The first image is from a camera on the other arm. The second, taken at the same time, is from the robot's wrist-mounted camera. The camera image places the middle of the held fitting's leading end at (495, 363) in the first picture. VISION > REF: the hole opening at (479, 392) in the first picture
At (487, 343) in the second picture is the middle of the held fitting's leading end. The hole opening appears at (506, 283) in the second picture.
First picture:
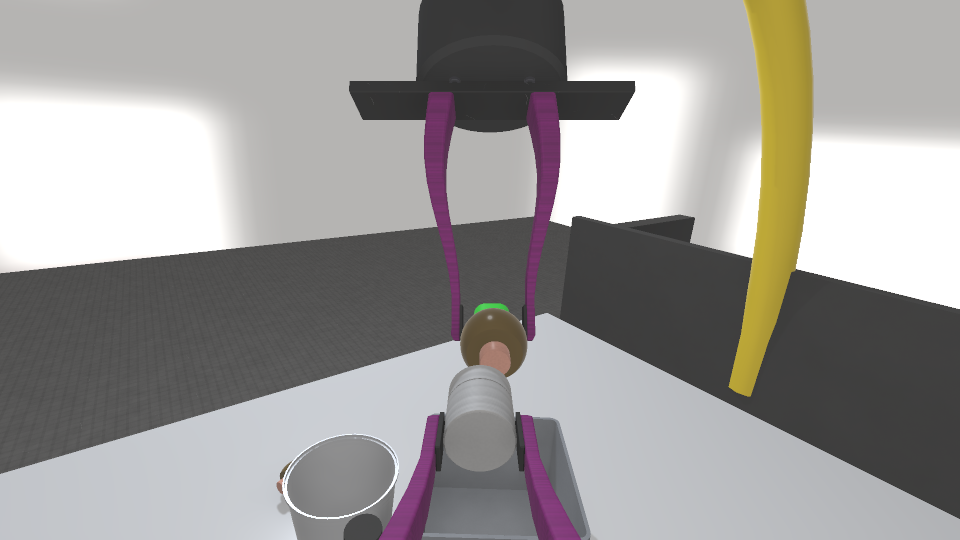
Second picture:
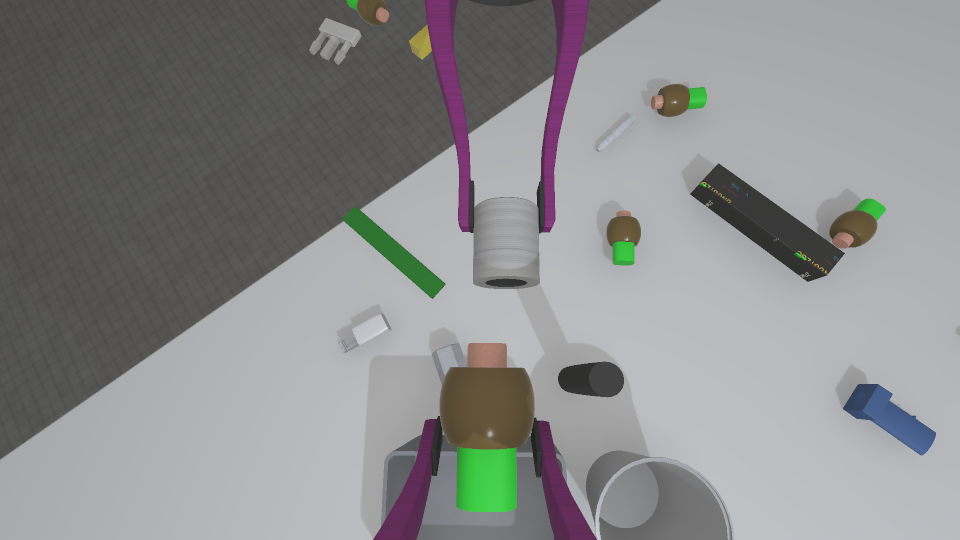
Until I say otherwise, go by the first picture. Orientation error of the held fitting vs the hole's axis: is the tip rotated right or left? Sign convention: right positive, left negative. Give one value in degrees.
+0.2
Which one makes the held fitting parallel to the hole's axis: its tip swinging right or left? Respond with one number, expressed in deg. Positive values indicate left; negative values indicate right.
+0.2
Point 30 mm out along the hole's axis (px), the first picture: (479, 348)
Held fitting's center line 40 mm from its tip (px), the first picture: (491, 320)
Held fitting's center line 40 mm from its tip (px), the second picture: (486, 491)
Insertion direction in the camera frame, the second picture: [0.01, -0.97, 0.23]
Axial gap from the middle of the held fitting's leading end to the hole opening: 18.3 mm
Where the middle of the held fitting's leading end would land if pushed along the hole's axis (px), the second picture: (487, 282)
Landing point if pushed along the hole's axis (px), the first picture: (497, 392)
